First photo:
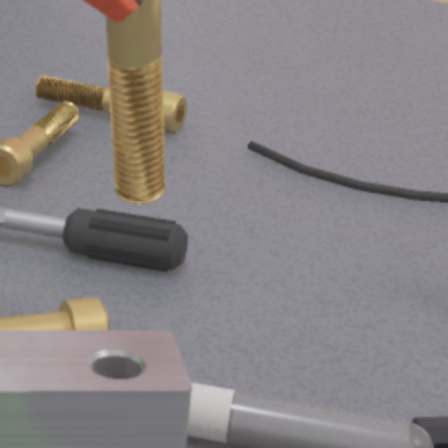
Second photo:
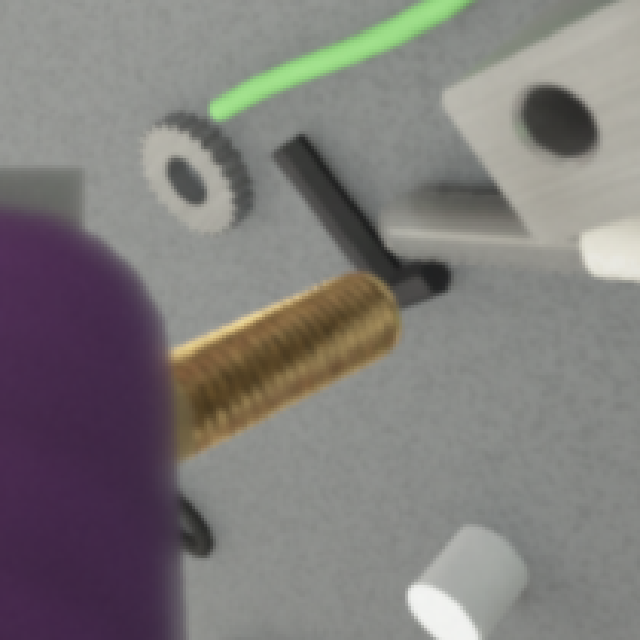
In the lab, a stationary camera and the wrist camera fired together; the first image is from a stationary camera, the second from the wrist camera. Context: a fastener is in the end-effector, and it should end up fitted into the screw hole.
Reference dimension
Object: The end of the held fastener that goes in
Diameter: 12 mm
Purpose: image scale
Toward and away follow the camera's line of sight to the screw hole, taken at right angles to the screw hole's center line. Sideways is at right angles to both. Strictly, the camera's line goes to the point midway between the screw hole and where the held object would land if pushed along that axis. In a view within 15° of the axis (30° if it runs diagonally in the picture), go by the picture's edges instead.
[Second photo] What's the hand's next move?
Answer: Swing the fastener's tail end 12 deg down in the image and 12 deg away from the camera, pivoting on its tip. Move the fastener 1.4 mm up in the image and 3.2 mm towards the camera. Then slide it straight in.

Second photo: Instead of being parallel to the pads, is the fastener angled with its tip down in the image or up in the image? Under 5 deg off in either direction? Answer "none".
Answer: none
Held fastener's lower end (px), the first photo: (139, 189)
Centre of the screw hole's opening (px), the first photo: (116, 364)
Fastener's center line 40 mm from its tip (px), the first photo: (134, 42)
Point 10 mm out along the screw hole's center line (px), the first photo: (119, 328)
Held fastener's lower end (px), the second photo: (368, 313)
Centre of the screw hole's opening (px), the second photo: (554, 126)
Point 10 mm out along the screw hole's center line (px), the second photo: (519, 159)
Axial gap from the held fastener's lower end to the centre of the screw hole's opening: 46.0 mm
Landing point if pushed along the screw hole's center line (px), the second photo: (549, 143)
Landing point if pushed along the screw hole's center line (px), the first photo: (126, 359)
